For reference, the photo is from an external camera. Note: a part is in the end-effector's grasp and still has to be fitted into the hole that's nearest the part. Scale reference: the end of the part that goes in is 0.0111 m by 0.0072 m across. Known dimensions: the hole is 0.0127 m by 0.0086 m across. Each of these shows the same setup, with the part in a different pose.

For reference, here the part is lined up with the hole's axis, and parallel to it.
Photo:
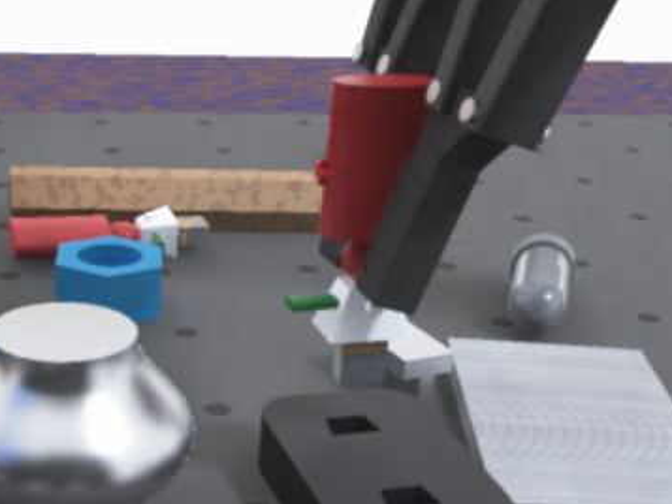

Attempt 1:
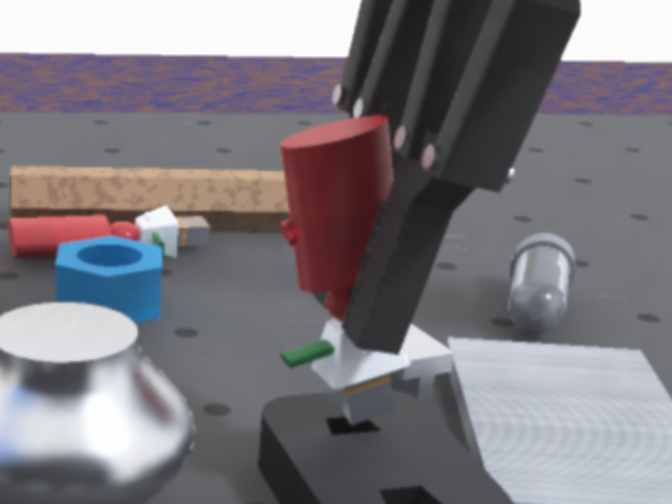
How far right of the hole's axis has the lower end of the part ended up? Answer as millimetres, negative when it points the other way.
3.1
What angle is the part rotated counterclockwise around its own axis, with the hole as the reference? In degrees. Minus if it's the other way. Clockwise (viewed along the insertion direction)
5
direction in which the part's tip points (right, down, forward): [0.15, 0.85, 0.50]

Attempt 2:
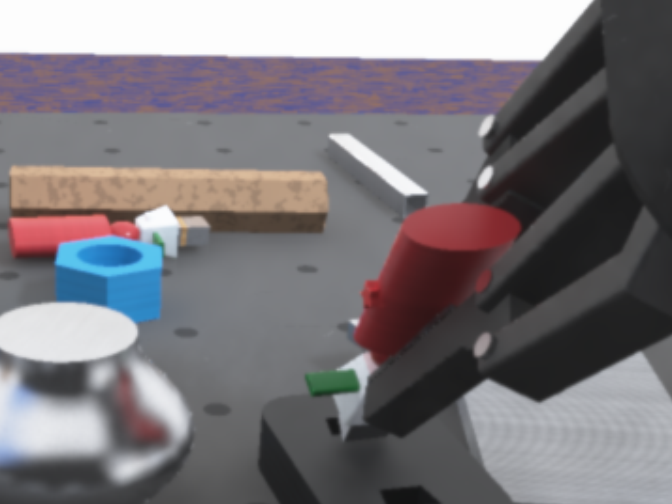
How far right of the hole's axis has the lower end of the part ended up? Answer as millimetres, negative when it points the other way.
2.2
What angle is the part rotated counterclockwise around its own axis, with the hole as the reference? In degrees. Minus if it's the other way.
2
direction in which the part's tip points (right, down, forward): [-0.19, 0.55, 0.81]

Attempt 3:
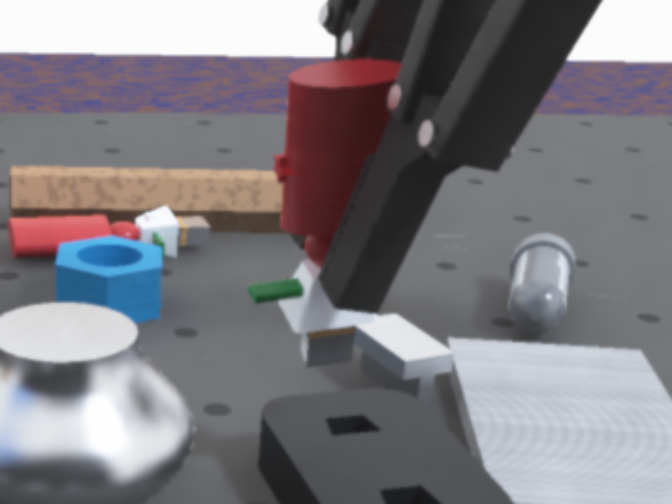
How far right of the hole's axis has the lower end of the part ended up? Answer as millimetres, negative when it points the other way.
-7.9
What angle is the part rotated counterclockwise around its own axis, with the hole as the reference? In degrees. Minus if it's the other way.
0
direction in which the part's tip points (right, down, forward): [-0.02, 0.77, 0.64]
